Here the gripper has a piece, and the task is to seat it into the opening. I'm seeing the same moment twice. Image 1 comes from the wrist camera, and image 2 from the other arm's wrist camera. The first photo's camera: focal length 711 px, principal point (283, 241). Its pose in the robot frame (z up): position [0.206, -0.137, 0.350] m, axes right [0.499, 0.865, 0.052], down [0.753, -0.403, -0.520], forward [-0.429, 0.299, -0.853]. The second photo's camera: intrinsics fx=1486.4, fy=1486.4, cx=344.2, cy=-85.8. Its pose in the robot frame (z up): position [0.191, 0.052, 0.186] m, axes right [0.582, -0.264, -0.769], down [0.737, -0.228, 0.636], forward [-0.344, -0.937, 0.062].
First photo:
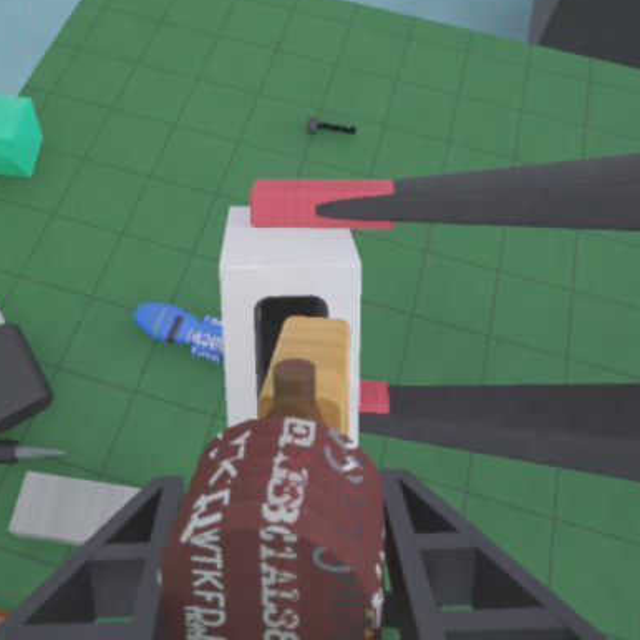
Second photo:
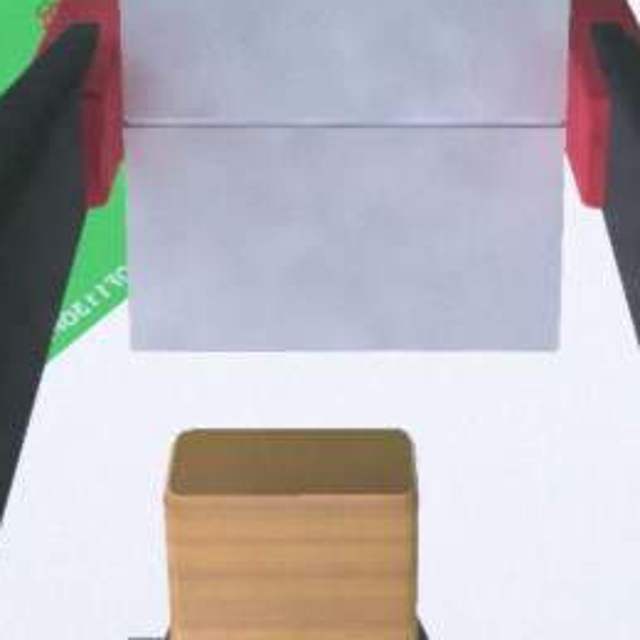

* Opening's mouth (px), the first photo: (292, 366)
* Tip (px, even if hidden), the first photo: (318, 385)
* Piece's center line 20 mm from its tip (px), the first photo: (303, 459)
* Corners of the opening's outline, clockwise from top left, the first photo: (258, 301), (323, 299), (323, 427), (262, 429)
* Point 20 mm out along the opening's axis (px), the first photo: (296, 426)
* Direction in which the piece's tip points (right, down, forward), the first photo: [0.15, -0.33, 0.93]
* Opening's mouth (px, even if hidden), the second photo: (344, 295)
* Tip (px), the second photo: (291, 460)
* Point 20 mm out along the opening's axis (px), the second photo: (344, 469)
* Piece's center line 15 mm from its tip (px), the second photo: (294, 573)
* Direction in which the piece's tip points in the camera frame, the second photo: [-0.01, -0.94, -0.34]
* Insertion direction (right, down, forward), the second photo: [0.00, -0.98, -0.18]
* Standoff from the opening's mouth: 17 mm
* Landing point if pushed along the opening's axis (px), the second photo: (290, 311)
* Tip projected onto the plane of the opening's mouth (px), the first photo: (312, 339)
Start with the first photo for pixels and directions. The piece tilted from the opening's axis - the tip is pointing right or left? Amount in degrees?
10° right
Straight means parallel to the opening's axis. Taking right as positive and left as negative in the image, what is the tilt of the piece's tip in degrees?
10°
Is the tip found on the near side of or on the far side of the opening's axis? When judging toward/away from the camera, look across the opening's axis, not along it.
Near side
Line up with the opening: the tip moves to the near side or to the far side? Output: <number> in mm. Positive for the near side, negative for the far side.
-5
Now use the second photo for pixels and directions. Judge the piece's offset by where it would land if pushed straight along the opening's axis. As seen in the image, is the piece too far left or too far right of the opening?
Too far left
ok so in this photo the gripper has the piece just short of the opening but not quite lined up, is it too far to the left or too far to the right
too far to the left
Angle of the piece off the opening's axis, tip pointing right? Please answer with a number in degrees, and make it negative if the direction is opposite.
-1
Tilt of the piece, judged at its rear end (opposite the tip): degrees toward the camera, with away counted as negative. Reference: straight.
-10°
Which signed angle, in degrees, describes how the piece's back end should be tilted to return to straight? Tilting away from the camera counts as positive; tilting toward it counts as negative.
-10°
